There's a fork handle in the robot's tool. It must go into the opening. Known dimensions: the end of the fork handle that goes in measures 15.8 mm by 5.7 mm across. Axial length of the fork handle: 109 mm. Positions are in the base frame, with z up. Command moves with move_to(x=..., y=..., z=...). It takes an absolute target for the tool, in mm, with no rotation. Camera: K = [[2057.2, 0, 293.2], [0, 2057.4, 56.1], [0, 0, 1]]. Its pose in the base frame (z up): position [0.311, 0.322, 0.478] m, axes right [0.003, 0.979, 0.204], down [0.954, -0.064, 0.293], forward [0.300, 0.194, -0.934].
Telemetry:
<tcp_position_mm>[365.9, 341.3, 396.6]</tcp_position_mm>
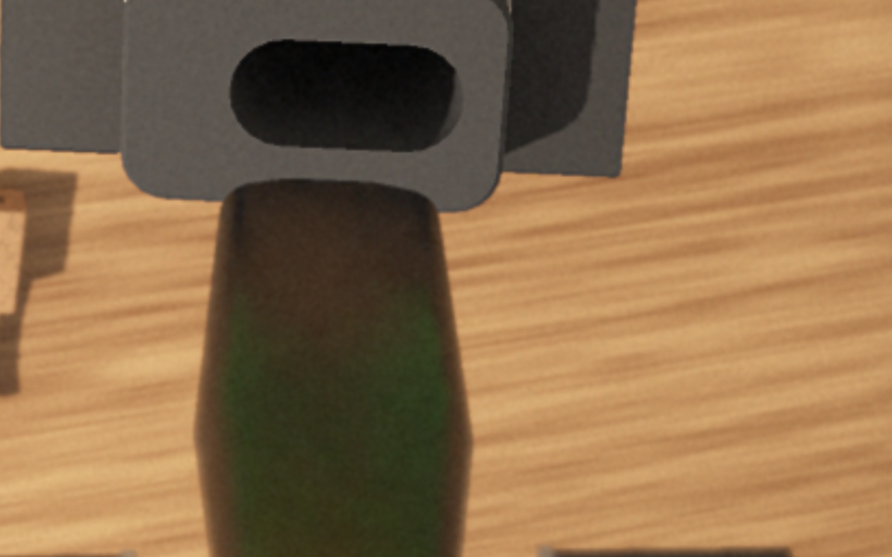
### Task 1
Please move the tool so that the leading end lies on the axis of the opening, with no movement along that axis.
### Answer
move_to(x=365.1, y=342.8, z=396.9)
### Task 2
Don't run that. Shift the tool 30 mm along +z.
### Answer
move_to(x=365.9, y=341.3, z=426.6)
